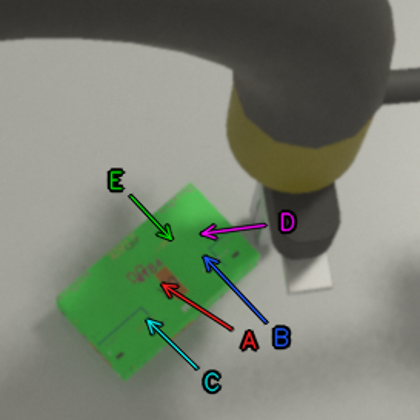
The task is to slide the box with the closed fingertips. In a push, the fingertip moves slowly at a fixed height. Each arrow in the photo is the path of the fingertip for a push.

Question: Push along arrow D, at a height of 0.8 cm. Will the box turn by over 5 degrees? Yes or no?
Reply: Yes
